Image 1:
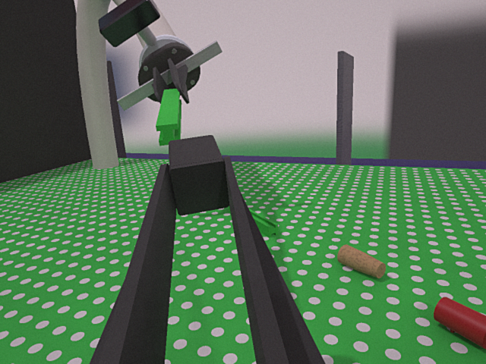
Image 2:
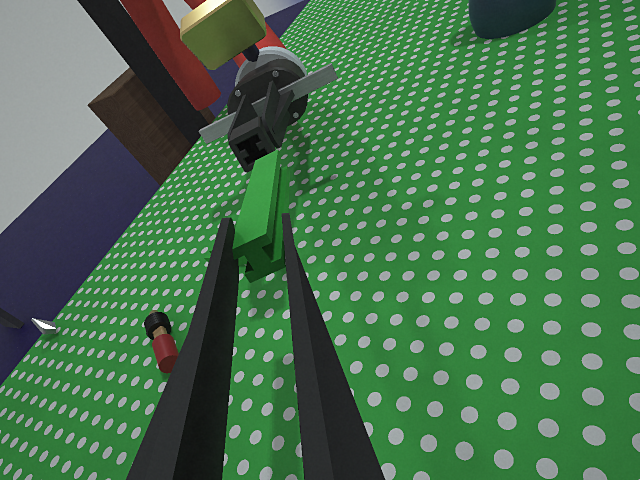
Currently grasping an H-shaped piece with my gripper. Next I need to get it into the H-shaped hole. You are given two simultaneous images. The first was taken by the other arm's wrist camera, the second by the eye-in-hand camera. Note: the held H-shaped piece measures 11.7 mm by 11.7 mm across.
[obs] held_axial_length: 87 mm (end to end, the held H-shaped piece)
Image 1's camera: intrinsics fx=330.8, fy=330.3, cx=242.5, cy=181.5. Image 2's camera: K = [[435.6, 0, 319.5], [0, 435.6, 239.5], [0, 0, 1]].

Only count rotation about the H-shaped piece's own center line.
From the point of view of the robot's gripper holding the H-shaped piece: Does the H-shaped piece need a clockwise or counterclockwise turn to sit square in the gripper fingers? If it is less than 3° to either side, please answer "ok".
Clockwise
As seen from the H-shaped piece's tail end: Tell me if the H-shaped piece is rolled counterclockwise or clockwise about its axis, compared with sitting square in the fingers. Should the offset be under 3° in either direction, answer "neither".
Counterclockwise
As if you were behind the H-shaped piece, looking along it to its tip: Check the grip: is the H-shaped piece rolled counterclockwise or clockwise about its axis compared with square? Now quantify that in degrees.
Counterclockwise, 24°
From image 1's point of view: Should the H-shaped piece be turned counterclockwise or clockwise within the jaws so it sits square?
Counterclockwise
